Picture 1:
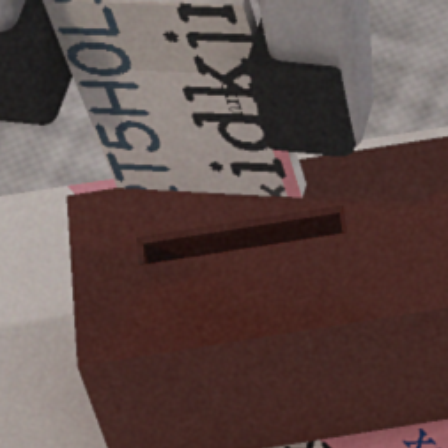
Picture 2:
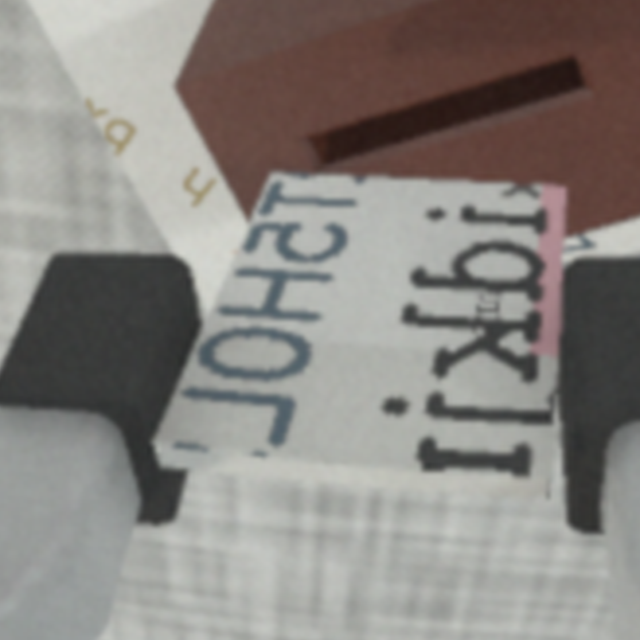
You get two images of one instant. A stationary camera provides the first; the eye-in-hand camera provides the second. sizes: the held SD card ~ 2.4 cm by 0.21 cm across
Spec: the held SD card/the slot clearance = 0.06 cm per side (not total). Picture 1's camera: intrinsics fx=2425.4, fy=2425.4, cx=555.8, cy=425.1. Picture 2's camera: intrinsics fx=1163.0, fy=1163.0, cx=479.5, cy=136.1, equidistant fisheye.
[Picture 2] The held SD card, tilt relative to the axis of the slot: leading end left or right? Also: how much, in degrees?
Right, 5°
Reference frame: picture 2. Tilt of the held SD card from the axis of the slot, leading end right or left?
Right
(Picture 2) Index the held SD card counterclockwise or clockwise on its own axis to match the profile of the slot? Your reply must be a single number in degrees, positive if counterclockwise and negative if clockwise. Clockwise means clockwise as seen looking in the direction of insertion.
19
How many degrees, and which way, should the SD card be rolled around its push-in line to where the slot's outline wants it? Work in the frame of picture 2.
19° counterclockwise.
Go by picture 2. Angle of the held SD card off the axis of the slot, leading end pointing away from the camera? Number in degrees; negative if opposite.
2
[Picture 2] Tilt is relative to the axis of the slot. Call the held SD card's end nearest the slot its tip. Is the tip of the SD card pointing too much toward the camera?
No
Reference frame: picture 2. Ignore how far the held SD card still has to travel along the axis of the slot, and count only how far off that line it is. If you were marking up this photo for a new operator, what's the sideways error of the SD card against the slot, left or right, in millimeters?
Left, 2 mm
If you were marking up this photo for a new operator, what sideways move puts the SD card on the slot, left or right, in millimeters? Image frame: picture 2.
Right, 2 mm
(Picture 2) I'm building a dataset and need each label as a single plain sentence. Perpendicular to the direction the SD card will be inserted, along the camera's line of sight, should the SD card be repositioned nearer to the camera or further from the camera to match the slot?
It should be repositioned nearer to the camera.
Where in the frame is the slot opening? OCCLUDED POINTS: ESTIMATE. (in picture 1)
(241, 235)
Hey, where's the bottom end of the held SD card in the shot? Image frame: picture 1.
(211, 187)
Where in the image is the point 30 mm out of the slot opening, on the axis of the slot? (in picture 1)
(201, 75)
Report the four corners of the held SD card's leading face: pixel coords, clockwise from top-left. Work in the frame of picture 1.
(122, 176), (306, 185), (302, 198), (117, 188)
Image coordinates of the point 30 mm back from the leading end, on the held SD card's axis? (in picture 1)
(148, 9)
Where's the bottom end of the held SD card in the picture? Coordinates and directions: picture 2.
(417, 189)
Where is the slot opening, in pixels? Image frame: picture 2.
(444, 116)
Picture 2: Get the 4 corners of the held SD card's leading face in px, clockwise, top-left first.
(272, 171), (565, 185), (564, 207), (274, 193)
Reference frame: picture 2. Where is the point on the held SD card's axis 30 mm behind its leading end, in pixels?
(353, 451)
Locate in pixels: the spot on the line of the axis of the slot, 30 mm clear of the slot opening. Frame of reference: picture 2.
(433, 347)
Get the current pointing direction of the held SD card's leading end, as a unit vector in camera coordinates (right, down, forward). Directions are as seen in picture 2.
[0.09, -0.49, 0.87]
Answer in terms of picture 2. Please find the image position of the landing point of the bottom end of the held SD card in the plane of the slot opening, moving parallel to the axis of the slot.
(422, 124)
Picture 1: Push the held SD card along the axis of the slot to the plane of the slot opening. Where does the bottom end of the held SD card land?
(224, 238)
